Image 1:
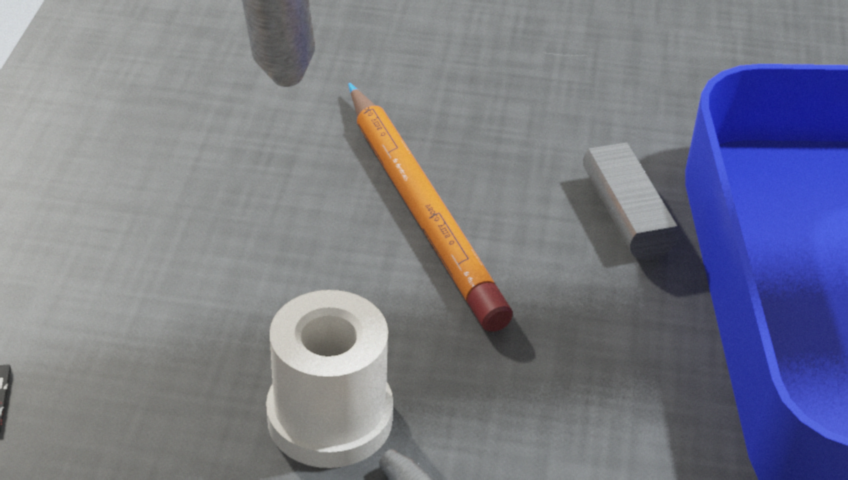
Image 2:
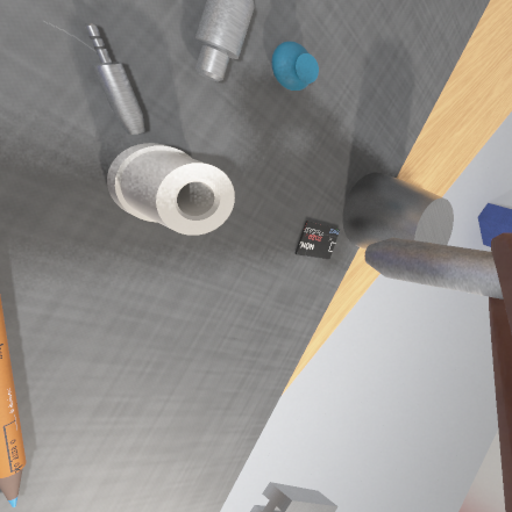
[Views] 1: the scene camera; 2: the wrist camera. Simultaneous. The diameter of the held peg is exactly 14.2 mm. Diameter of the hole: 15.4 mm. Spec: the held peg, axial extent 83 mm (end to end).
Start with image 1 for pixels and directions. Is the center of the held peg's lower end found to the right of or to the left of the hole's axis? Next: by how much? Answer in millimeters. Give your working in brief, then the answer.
Leading end at [287, 75], hole at [328, 331]
Gap along the axis ≈ 89.9 mm
Pushed straight in, it lands at [297, 344]
Its miss has a component of 31.8 px to the left
Scale that way ≈ 3.71 px/mm
Offset = 31.8 / 3.71 = 8.6 mm
Answer: 8.6 mm left

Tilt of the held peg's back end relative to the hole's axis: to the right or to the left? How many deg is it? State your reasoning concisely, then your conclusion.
Leading end at [287, 75]
20 mm back along its center line: [277, 11]
If it were straight, that would be at [285, 1]
The difference has a component of 7.9 px to the left
At about 4.63 px/mm, that's 7.9 / 4.63 = 1.7 mm
Its back end leans asin(1.7 / 20) = 5° that way, so its leading end points to the right
Answer: 5° left

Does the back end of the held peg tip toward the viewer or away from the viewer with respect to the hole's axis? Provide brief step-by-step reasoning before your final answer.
Leading end at [287, 75]
20 mm back along its center line: [277, 11]
If it were straight, that would be at [285, 1]
The difference has a component of 8.9 px toward the viewer
At about 2.61 px/mm, that's 8.9 / 2.61 = 3.4 mm
Its back end leans asin(3.4 / 20) = 10° that way, so its leading end points away from the viewer
Answer: toward

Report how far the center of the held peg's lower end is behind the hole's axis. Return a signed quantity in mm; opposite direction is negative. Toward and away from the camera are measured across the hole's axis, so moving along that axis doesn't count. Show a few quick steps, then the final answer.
Image 1: leading end at [287, 75], hole at [328, 331]
Image 2: leading end at [370, 254], hole at [198, 199]
Let g be the gap along the axis, d the offset away from image 1's camera, and s the offset to the right in image 1
s ≈ -8.6 mm
In image 1 it looks 58.4 mm out along the axis: 0.69 g + 0.73 d + 0.01 s = 58.4
In image 2 it looks -5.7 mm across the axis (down is positive): 0.99 d + 0.15 s = -5.7
Solving: g = 89.5 mm, d = -4.5 mm
Answer: -4.5

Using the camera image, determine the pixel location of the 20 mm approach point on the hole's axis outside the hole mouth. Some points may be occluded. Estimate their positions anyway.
[328, 279]

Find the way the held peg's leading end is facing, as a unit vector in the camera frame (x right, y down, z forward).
[0.04, 0.60, 0.80]

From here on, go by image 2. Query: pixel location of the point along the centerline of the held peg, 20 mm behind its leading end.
[420, 262]

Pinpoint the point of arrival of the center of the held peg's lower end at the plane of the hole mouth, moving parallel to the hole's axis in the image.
[220, 195]

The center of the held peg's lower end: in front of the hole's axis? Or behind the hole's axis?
behind
